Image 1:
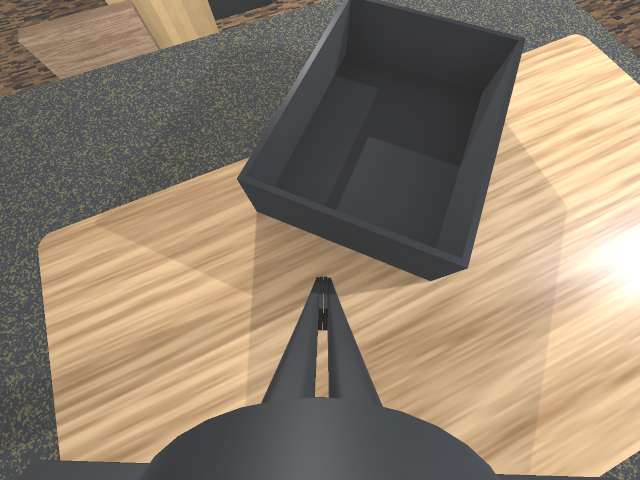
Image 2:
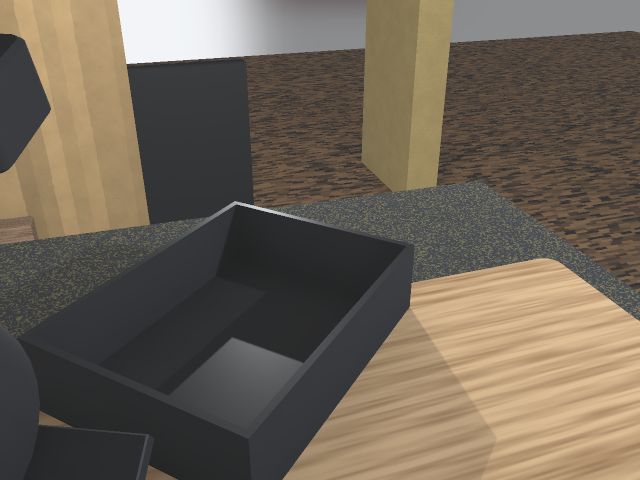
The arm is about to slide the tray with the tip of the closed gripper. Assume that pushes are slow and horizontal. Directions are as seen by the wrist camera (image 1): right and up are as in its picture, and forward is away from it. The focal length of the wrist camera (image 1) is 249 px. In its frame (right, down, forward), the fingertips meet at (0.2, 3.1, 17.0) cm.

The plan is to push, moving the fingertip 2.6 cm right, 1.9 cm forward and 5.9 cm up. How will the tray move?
It slides along with almost no turn.
